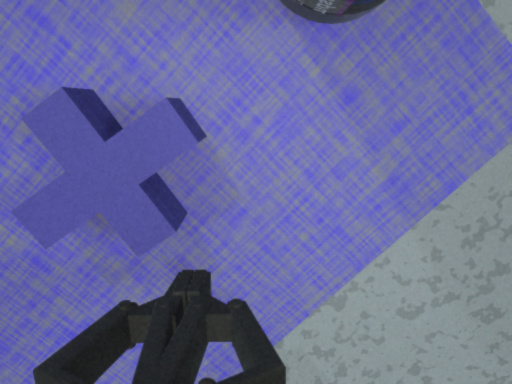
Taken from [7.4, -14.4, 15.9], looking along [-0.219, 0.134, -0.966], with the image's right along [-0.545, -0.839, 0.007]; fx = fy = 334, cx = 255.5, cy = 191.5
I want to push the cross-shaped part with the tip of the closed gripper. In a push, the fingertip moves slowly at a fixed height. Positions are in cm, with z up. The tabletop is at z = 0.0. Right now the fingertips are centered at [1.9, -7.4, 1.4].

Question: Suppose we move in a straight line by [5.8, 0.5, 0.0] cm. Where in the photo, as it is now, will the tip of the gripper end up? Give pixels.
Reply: [110, 191]

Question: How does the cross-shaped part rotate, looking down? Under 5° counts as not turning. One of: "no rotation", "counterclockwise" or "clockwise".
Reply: clockwise

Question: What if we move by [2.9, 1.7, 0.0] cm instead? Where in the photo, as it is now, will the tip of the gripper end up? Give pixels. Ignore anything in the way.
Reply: [130, 254]

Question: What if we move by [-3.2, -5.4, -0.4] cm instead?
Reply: [322, 274]
